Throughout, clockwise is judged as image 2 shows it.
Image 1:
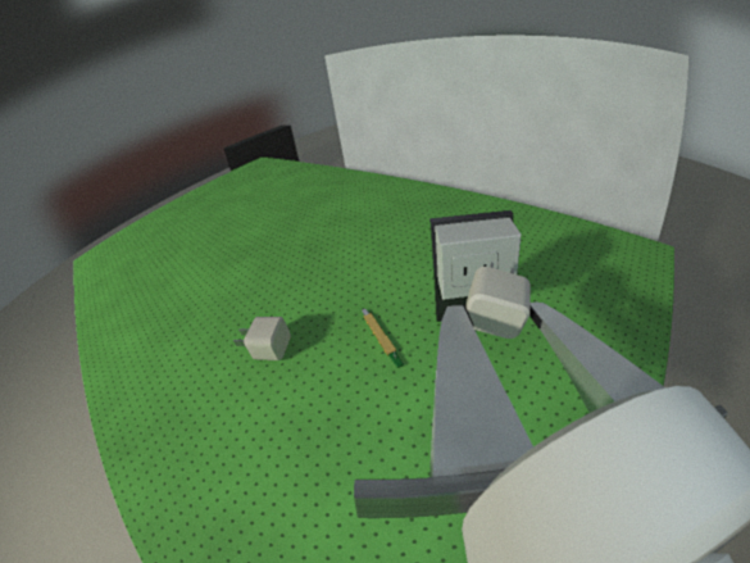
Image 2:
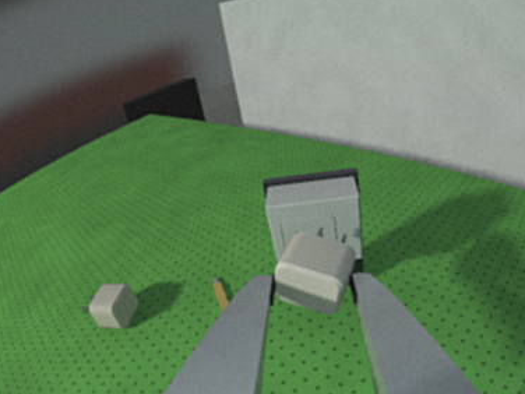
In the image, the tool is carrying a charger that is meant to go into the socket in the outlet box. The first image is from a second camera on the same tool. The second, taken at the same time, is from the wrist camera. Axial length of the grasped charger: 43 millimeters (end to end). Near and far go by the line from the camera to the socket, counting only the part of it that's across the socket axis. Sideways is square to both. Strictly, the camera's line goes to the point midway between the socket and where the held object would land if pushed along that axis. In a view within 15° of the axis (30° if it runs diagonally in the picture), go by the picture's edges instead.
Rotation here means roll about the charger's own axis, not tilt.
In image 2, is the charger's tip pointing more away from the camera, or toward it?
away
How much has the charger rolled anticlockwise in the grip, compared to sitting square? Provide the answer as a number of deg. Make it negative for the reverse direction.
-6
